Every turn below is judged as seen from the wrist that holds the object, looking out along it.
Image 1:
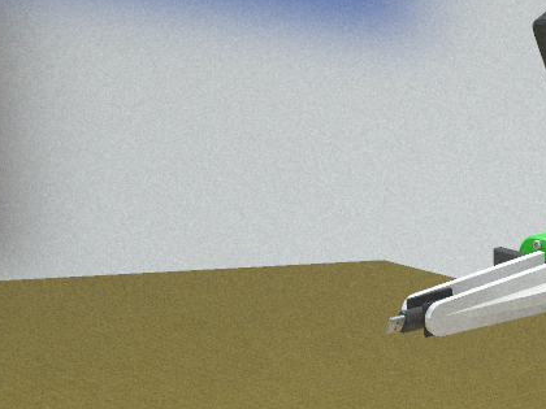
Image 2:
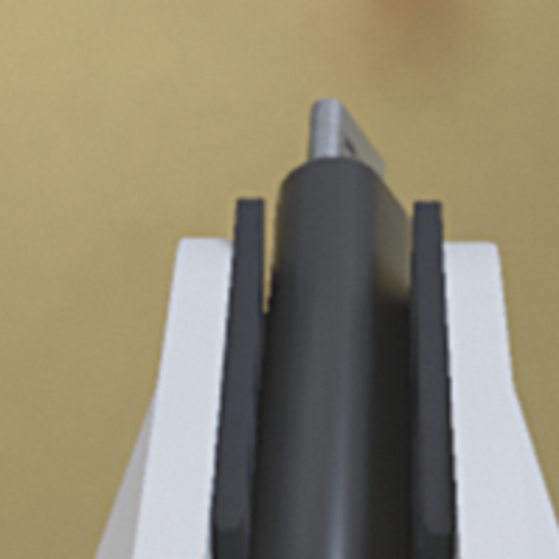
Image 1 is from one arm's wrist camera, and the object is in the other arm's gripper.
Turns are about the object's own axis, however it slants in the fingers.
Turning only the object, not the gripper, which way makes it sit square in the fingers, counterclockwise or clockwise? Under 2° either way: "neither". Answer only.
Clockwise
